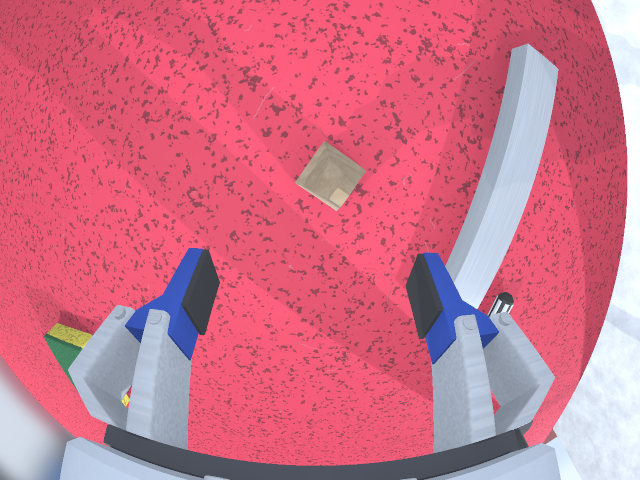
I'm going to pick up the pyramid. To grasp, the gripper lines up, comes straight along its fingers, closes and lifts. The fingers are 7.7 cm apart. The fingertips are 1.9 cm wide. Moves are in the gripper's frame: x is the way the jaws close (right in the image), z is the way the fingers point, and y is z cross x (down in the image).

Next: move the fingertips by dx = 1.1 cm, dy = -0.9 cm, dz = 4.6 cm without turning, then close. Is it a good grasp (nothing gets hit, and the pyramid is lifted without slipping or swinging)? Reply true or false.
true

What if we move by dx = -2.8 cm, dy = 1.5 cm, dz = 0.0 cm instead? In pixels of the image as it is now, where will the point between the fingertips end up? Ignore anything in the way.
(245, 291)

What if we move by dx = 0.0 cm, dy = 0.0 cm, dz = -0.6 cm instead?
(312, 282)

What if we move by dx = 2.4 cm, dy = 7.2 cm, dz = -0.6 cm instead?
(353, 360)

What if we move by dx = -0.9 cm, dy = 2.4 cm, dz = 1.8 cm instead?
(294, 275)

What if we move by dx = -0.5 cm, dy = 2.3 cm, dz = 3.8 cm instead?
(303, 246)

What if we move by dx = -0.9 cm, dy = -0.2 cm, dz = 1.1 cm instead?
(289, 246)

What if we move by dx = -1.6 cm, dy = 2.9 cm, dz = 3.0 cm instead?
(283, 263)

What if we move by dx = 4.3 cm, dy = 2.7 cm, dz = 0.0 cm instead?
(404, 308)
